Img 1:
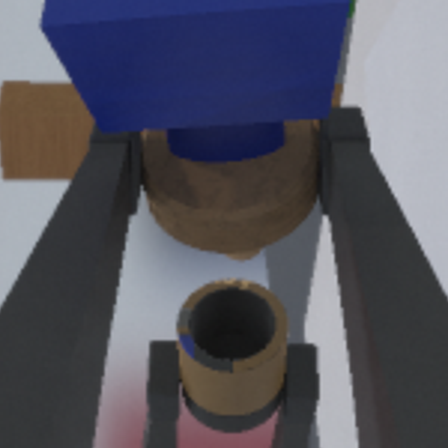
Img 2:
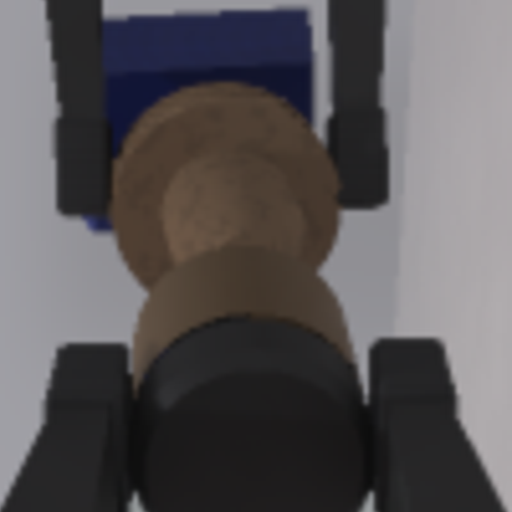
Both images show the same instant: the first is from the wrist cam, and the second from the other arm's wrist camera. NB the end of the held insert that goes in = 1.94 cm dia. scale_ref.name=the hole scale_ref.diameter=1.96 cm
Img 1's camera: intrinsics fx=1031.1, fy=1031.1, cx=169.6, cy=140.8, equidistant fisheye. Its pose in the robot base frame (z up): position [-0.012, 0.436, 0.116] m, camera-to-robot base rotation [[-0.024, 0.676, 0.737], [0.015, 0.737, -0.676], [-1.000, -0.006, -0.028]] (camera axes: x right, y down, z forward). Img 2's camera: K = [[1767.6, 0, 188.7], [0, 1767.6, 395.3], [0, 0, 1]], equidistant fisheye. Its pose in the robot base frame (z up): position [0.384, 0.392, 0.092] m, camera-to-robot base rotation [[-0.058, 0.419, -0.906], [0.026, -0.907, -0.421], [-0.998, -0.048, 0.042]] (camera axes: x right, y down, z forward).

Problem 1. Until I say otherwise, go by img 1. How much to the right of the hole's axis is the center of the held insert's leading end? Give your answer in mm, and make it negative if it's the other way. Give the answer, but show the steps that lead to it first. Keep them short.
Tip at (242, 243), hole at (232, 323)
Gap along the axis ≈ 29.7 mm
Pushed straight in, it lands at (241, 320)
Its miss has a component of 9.5 px to the right
Scale that way ≈ 4.34 px/mm
Offset = 9.5 / 4.34 = 2.2 mm
Answer: 2.2
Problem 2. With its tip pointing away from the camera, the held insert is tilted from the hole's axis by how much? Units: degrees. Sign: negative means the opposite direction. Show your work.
If it were straight, the held insert would be seen about 37° from end-on
It's seen about 36° from end-on
Its tail end leans 37 - 36 = 1° nearer to the camera, so its tip points further from the camera
Answer: 1
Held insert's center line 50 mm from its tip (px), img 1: (215, 72)
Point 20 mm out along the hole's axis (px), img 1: (232, 273)
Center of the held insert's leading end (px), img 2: (247, 262)
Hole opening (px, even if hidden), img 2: (241, 344)
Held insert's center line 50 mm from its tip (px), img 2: (204, 151)
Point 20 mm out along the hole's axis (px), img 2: (234, 284)
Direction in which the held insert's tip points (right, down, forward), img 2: [0.11, 0.43, -0.90]
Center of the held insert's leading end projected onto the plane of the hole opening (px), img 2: (259, 349)
